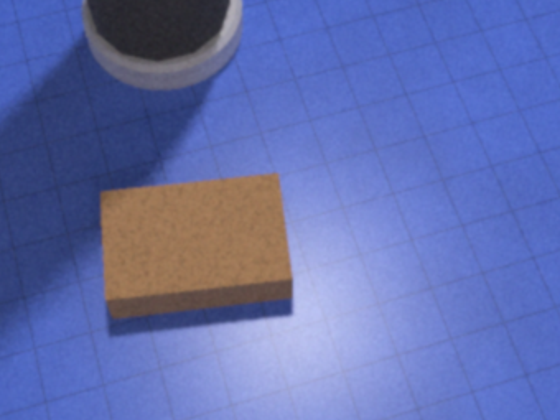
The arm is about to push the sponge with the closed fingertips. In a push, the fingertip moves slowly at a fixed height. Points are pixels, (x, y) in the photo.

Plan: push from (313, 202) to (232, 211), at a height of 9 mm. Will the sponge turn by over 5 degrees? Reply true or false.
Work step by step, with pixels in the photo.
In the photo, it goes mostly left.
The center of mass is at (196, 245).
The push's line passes above the center of mass.
Pushing left, above the center of mass, turns it counterclockwise.
Answer: true
